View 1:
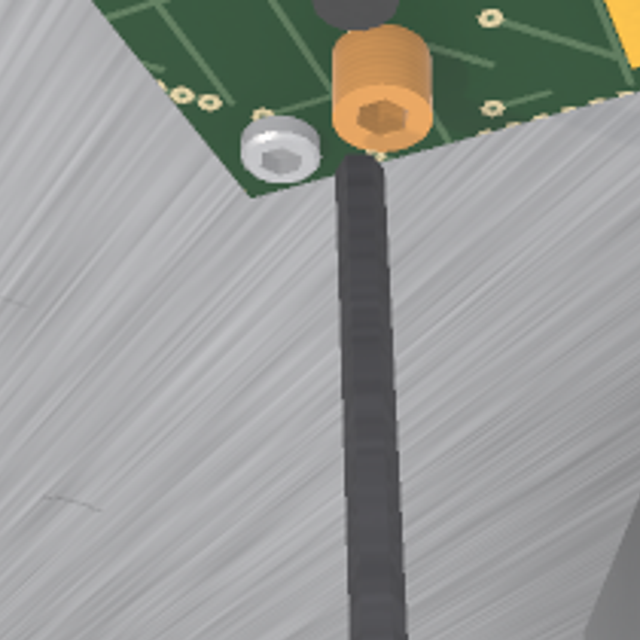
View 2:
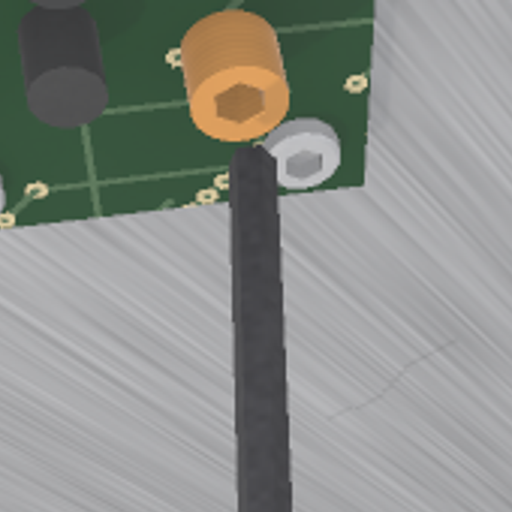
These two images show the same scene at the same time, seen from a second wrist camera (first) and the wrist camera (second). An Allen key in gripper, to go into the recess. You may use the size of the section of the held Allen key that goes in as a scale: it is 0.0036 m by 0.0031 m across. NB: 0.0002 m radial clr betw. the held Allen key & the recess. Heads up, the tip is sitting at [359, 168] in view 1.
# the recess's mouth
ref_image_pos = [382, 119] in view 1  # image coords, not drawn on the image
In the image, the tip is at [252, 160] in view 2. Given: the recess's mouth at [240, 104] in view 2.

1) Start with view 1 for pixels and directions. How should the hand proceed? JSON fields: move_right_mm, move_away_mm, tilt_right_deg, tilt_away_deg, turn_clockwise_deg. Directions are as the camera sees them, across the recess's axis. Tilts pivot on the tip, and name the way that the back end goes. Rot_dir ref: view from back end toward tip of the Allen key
{"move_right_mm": 1.7, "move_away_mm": -1.1, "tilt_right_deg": -1, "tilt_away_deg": 9, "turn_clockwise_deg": -21}
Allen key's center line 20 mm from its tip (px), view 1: [368, 387]
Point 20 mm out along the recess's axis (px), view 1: [388, 360]
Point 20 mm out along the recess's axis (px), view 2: [286, 329]
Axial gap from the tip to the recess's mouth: 3 mm
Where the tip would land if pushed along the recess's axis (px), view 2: [245, 124]
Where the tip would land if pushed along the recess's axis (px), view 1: [358, 128]
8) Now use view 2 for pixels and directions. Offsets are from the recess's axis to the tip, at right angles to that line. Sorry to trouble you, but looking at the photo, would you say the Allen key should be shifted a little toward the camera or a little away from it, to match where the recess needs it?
toward
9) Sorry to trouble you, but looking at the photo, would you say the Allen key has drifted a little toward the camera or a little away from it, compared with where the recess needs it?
away
